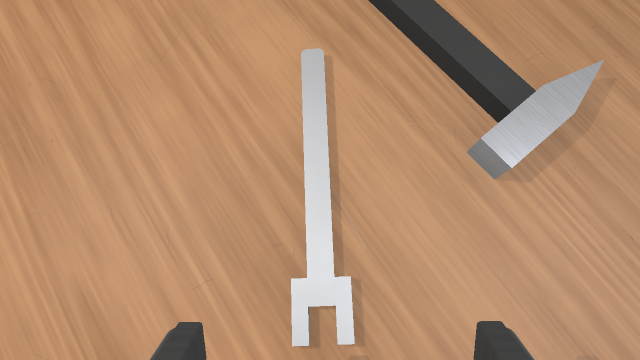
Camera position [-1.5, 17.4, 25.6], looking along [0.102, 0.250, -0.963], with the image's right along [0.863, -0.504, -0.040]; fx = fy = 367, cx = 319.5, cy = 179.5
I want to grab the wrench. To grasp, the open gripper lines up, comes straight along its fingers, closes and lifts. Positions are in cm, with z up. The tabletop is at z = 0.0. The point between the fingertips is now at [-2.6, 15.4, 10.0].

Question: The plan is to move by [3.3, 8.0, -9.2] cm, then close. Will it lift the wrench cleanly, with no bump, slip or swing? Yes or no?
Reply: Yes
